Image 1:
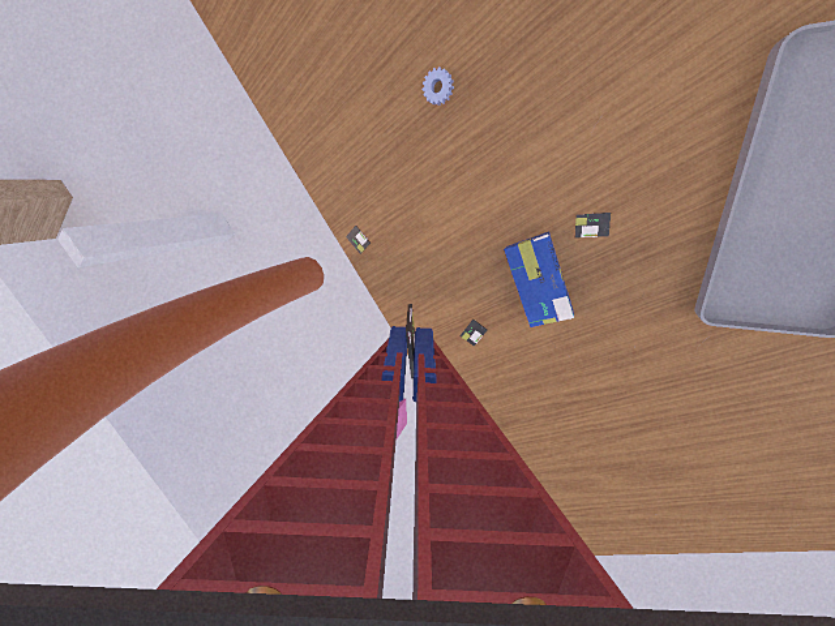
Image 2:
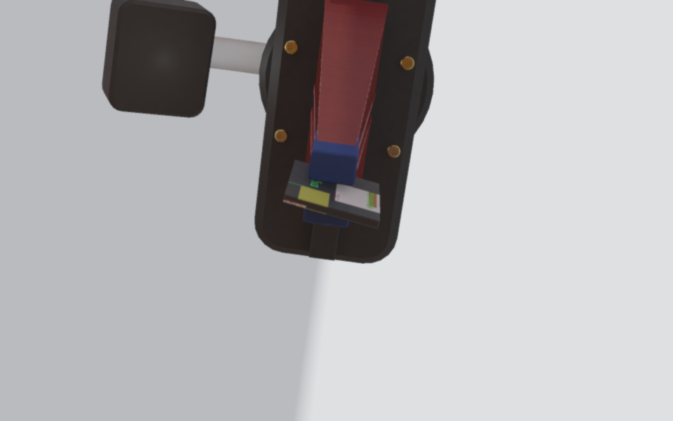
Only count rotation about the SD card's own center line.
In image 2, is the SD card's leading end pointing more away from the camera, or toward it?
Toward

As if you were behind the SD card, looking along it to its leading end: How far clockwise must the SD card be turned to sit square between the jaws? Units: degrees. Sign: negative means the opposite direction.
+8

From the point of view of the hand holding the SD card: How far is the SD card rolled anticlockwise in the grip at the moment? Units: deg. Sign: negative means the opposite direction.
+8

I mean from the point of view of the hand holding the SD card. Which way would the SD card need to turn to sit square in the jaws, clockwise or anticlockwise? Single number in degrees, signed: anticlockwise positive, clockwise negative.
-8

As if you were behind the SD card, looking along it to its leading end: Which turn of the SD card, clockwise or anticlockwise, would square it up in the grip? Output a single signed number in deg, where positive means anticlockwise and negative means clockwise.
-8
